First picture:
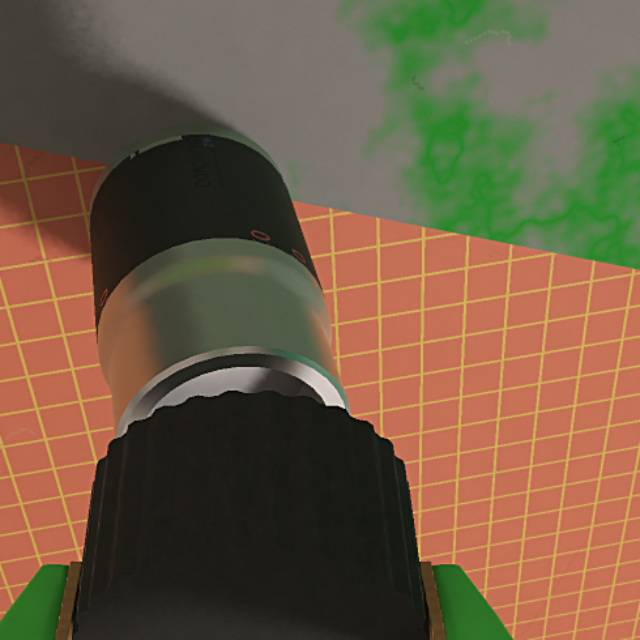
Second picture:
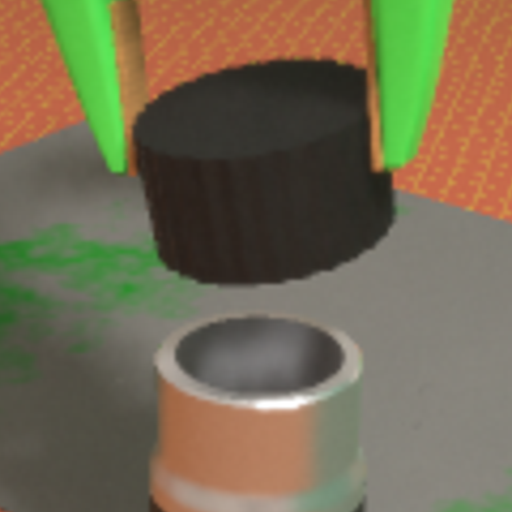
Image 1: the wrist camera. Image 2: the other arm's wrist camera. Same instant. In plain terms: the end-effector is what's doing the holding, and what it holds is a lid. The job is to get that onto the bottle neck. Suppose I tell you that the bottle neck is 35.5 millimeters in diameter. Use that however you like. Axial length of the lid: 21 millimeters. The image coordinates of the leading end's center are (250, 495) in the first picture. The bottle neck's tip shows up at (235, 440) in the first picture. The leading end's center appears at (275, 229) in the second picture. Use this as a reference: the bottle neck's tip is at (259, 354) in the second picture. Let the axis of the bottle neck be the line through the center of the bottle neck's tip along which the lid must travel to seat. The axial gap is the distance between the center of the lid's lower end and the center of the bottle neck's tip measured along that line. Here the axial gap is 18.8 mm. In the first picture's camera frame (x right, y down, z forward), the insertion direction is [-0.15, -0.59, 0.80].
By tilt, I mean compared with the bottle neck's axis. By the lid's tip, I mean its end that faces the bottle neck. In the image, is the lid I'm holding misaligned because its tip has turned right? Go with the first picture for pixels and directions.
Yes

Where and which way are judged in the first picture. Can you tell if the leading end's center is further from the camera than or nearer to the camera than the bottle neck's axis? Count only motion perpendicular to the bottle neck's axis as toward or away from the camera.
Nearer

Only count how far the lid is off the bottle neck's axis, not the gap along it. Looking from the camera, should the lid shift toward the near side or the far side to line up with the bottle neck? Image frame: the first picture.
Far side

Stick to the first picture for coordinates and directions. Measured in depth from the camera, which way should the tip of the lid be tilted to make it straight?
Away from the camera

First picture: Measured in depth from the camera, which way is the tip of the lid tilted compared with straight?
Toward the camera
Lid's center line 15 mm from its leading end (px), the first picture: (250, 598)
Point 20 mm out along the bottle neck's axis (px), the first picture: (256, 547)
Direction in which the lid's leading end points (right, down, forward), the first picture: [0.00, -0.66, 0.75]
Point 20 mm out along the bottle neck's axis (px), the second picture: (261, 242)
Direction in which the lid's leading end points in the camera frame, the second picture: [0.16, 0.78, 0.60]
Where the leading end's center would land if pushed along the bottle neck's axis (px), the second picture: (273, 331)
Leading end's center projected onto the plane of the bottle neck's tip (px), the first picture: (230, 396)

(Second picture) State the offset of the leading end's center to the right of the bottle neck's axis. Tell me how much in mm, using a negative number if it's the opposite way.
2.2

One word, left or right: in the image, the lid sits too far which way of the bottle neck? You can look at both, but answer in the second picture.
right

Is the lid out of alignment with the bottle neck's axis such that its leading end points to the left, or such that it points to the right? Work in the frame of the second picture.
Right

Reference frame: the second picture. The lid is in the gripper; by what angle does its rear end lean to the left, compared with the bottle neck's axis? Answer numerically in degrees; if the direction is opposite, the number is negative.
10
